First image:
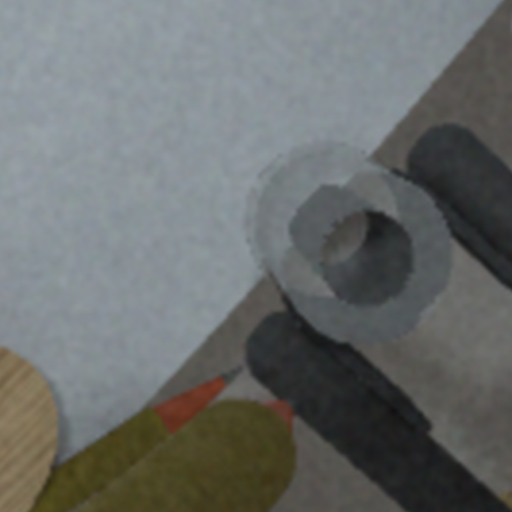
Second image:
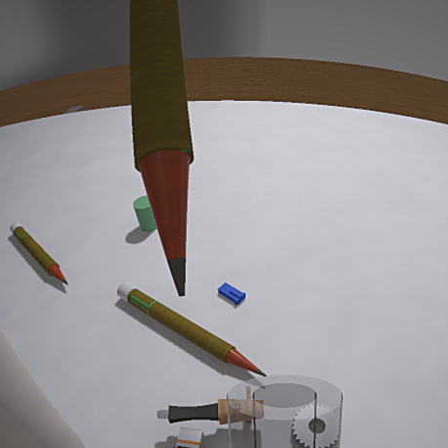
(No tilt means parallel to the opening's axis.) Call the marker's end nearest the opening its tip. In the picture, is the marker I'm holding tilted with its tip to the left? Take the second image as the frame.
No
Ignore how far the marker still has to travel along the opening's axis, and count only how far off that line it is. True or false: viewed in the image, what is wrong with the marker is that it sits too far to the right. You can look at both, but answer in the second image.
False
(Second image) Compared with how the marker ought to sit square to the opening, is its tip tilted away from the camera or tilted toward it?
Toward it
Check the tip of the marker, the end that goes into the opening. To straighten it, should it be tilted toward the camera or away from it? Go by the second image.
Away from it
